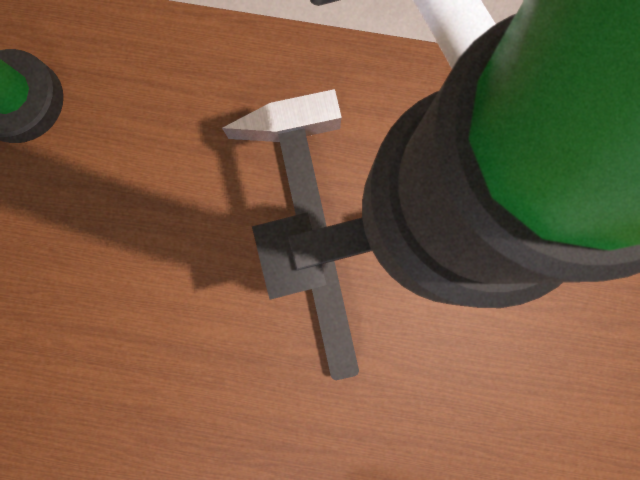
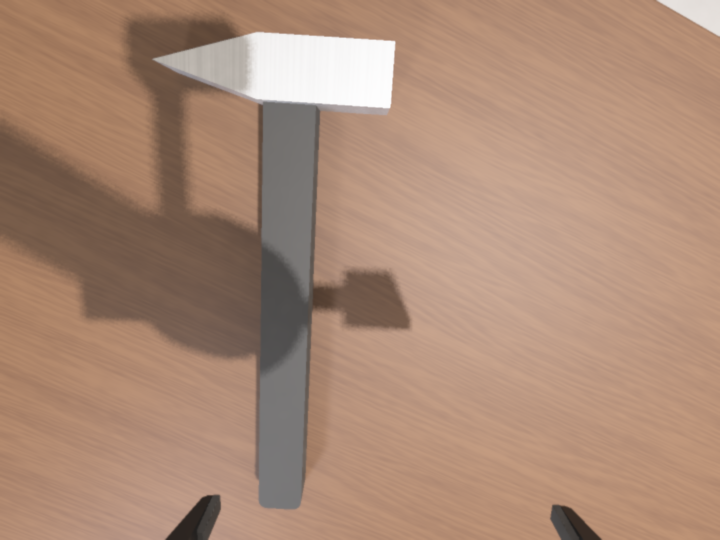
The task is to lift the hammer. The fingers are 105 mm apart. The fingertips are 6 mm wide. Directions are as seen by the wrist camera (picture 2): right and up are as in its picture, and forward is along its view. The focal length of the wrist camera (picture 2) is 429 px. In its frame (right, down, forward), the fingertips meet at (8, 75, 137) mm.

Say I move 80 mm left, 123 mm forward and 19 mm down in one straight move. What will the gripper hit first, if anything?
Nothing
